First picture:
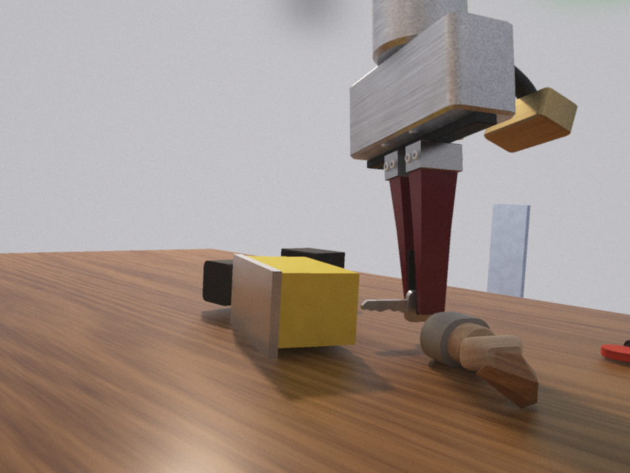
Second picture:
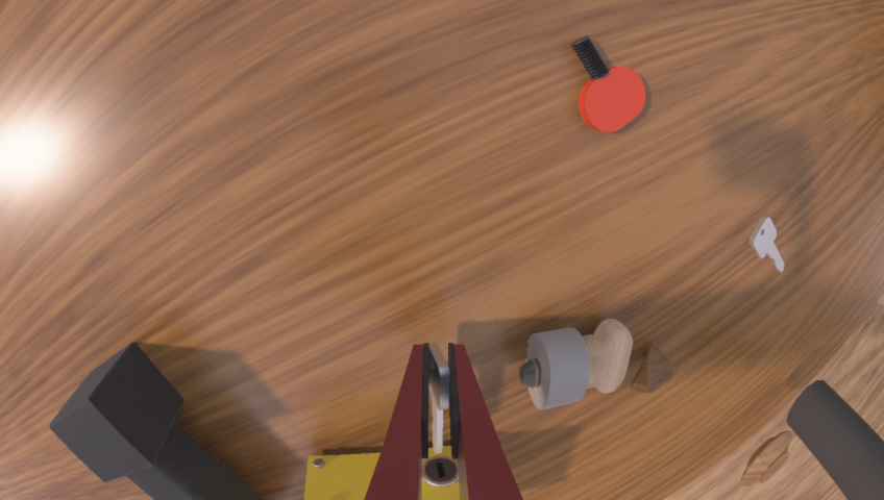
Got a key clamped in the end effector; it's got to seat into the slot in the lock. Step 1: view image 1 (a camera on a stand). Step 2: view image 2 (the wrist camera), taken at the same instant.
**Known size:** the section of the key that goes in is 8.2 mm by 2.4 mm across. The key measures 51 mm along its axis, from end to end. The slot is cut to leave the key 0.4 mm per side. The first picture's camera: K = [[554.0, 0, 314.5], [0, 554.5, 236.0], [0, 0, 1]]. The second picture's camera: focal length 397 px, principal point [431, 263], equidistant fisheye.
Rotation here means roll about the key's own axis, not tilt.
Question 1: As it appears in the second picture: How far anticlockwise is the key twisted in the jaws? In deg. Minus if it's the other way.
15
